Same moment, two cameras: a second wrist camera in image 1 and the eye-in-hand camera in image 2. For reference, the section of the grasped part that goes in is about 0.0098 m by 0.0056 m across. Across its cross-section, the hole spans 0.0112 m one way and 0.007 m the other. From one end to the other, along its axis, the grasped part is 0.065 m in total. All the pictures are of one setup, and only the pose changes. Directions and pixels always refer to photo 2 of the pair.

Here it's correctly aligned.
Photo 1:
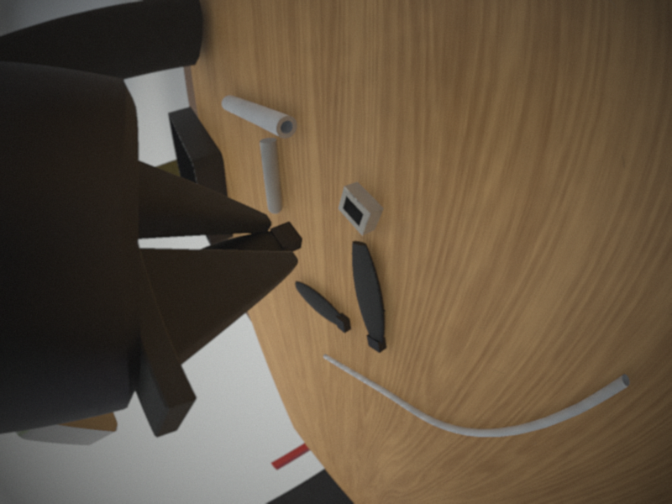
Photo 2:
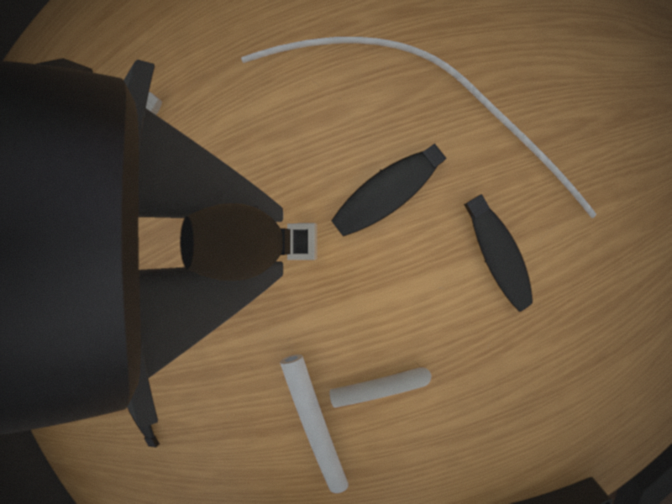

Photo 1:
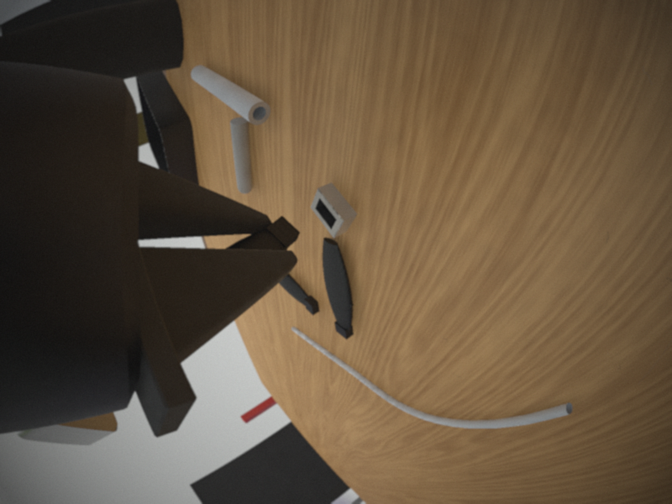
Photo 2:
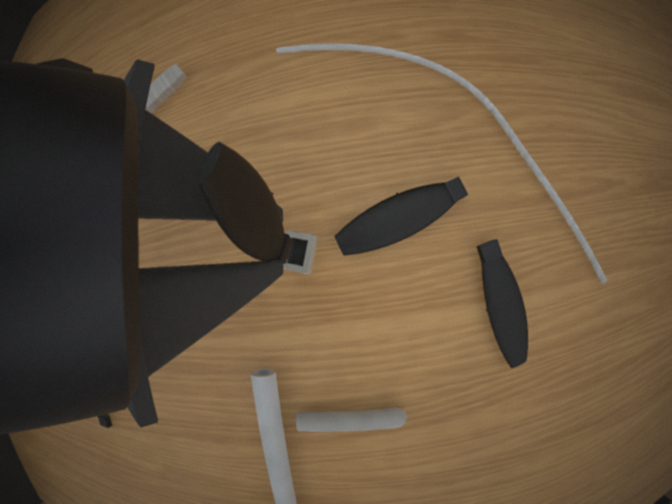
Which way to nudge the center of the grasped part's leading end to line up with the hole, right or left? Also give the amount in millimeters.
1.7 mm right
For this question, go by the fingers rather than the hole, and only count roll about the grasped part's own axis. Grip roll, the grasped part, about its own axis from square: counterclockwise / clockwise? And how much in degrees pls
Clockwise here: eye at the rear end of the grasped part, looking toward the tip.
13.7° clockwise
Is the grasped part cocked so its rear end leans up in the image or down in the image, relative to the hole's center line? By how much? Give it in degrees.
13.3° up
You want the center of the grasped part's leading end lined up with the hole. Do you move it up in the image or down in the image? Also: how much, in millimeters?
0.3 mm up
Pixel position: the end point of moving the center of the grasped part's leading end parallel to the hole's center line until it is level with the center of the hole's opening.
[293, 252]
